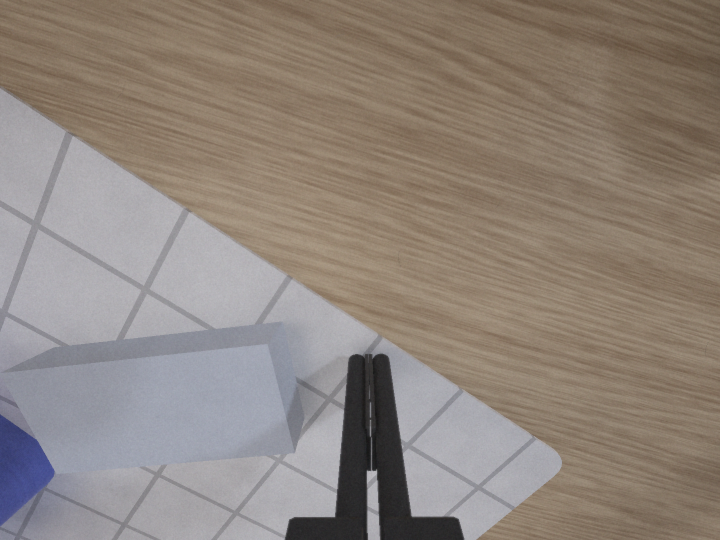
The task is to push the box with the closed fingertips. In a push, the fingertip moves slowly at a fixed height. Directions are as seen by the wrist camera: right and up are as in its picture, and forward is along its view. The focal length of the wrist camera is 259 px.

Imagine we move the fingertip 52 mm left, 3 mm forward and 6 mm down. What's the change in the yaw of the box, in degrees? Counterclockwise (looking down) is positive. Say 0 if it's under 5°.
0

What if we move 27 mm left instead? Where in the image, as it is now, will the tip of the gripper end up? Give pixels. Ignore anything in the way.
(315, 371)
